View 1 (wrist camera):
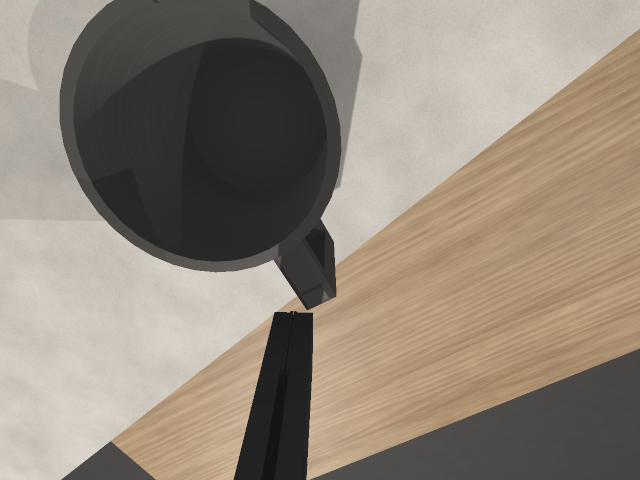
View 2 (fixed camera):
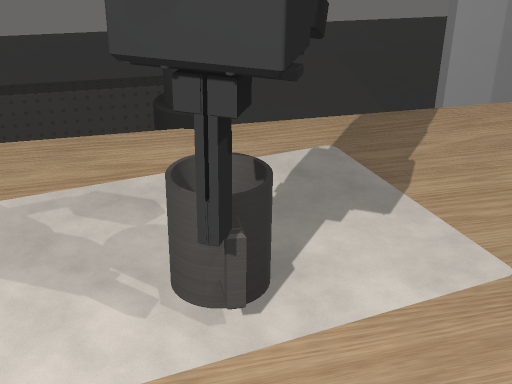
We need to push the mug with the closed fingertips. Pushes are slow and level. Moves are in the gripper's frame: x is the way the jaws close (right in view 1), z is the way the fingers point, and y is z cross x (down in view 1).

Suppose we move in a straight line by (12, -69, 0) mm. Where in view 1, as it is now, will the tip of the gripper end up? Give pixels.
(332, 133)

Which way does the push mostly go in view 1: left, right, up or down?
up

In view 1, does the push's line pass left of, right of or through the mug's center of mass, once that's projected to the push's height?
Right of it

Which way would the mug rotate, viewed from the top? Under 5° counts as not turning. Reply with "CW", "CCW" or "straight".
CCW
